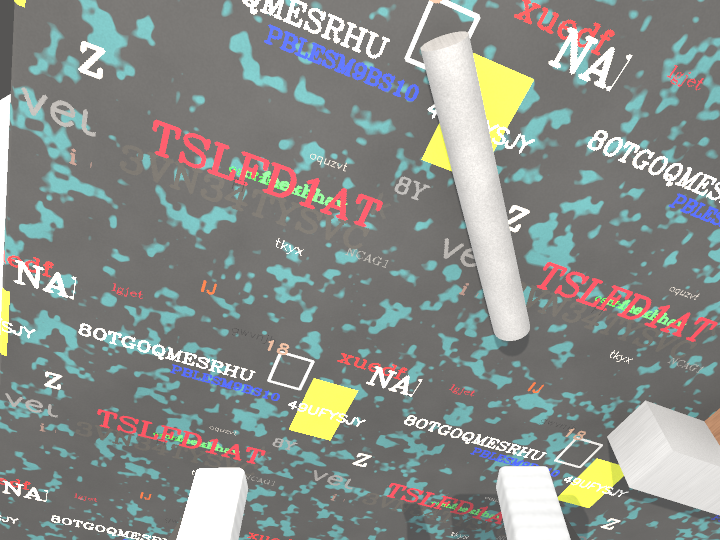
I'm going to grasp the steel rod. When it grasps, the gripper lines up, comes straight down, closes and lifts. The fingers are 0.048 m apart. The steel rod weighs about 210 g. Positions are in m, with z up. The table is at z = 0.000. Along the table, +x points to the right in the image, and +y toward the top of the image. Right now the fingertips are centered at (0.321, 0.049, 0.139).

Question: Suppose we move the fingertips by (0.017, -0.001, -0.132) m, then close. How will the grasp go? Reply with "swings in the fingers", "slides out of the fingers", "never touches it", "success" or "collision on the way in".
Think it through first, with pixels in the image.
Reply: Open fingertips: (350, 183) and (475, 181)
Their height above the table: 0.007 m
Way in: a finger hits the steel rod at (482, 199).
Answer: collision on the way in
